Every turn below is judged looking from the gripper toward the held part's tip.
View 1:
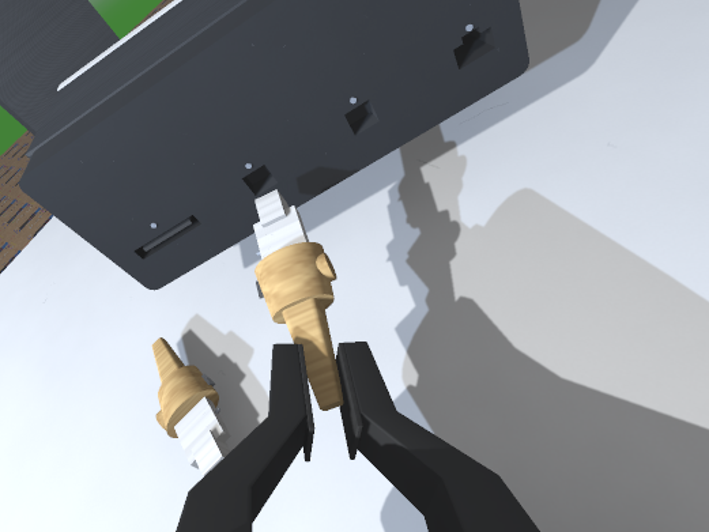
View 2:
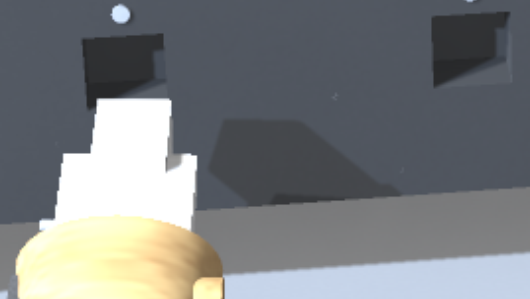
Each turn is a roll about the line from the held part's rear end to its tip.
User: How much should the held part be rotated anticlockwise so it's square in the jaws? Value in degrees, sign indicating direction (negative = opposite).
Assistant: -28

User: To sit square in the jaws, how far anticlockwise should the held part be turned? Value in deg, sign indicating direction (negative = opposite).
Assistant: -28
